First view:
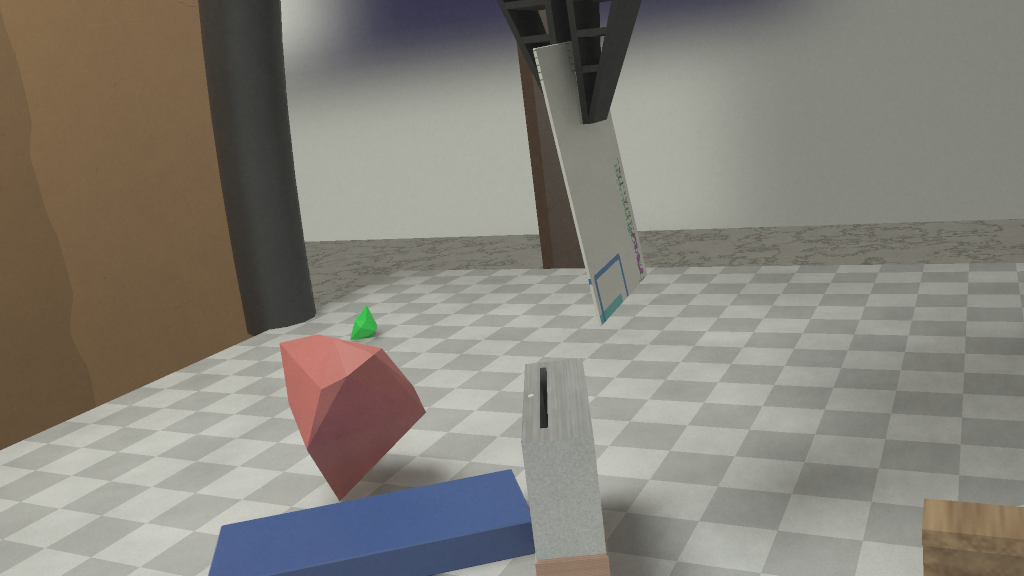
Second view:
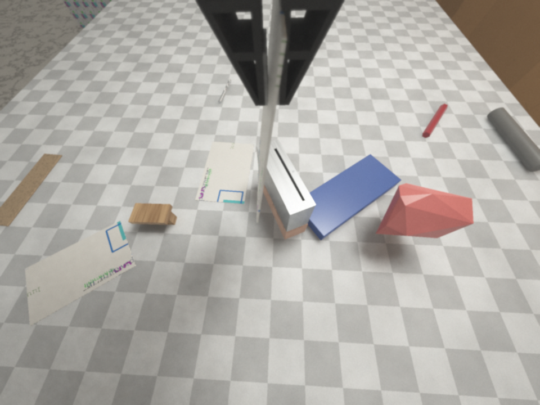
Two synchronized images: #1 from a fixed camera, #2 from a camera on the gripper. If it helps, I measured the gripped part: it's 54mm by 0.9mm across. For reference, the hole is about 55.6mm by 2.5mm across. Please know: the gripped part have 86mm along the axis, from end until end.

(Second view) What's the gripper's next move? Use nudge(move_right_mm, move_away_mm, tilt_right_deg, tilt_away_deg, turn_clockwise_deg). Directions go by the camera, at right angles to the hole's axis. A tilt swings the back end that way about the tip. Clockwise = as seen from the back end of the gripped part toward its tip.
nudge(21.1, 27.4, -7, -3, -22)
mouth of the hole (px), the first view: (543, 395)
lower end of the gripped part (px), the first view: (625, 299)
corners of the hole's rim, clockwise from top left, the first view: (539, 367), (546, 367), (548, 427), (539, 428)
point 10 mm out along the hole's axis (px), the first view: (540, 366)
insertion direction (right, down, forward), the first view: [0.12, 0.96, 0.23]
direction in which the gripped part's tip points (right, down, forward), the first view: [0.25, 0.94, 0.22]
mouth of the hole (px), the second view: (288, 172)
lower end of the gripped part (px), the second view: (258, 183)
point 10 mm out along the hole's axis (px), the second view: (289, 165)
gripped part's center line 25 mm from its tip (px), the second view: (261, 156)
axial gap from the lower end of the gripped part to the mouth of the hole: 24.9 mm
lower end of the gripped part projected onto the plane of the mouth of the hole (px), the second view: (260, 201)
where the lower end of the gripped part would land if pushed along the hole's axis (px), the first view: (631, 369)
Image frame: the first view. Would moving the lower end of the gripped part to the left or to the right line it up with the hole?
left
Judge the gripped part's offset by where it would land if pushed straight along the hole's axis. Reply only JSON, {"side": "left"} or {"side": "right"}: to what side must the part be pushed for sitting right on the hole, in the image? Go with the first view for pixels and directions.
{"side": "left"}
